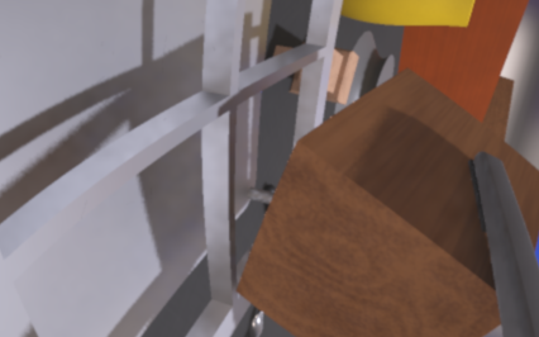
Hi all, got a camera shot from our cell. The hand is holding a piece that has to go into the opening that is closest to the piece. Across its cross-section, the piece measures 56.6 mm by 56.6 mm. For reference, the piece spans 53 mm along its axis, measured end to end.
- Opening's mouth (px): (280, 167)
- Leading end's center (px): (319, 174)
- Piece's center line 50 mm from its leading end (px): (463, 283)
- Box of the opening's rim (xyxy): [237, 56, 324, 298]
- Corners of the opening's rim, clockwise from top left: (237, 105), (324, 56), (305, 202), (237, 298)
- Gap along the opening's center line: 14.4 mm
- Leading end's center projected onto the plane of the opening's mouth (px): (272, 162)
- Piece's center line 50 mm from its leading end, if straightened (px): (496, 224)
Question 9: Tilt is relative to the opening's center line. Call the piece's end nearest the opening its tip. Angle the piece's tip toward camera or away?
away
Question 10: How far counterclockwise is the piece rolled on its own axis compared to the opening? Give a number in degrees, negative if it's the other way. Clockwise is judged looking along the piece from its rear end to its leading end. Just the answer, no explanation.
7
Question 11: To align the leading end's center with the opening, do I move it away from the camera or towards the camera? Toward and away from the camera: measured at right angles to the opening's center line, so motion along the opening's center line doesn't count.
Away
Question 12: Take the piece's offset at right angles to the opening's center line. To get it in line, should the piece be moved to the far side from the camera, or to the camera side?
To the far side from the camera, 8.0 mm.
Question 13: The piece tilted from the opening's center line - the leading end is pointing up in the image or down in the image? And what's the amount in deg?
Up, 22°
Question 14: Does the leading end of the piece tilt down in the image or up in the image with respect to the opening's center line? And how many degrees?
Up, 22°
